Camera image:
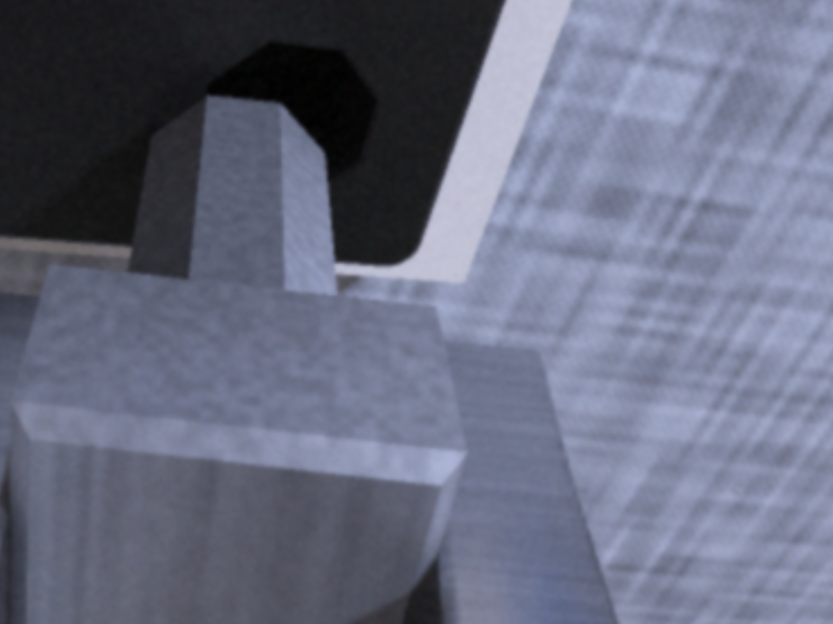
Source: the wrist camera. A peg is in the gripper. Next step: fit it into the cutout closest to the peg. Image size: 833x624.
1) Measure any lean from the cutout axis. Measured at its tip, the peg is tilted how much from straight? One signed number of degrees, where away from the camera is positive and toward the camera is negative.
+4°
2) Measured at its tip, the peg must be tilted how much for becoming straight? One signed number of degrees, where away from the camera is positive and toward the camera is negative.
-4°
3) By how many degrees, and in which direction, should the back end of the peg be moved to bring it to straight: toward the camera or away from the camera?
4°, away from the camera
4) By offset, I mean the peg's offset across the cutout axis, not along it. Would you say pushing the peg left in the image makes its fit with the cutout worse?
Yes
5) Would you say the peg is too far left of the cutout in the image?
Yes
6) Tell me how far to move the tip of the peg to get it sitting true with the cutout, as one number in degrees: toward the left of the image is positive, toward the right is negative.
9°
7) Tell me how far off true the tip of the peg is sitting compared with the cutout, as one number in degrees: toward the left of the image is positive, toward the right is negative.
-9°
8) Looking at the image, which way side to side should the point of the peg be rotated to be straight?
Left
